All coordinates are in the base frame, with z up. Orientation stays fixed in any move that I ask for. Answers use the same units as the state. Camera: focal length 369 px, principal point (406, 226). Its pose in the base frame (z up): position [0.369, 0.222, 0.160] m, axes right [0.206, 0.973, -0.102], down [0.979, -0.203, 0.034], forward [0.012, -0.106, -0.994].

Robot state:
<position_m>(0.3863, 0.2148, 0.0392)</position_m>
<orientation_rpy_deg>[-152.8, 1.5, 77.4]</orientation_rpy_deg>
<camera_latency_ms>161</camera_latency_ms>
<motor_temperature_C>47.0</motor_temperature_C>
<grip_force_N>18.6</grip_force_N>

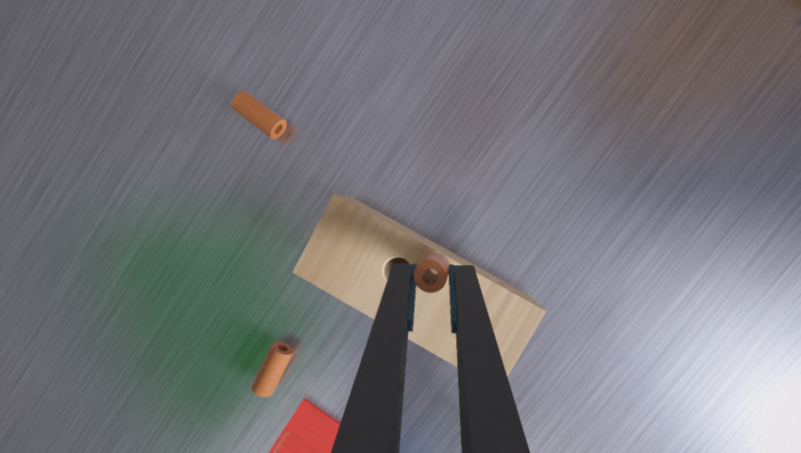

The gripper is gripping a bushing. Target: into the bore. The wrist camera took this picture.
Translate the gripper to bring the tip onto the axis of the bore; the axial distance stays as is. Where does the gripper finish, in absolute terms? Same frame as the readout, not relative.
(0.3857, 0.2007, 0.0392)
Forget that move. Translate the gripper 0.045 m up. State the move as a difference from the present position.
(0.0000, 0.0000, 0.0450)
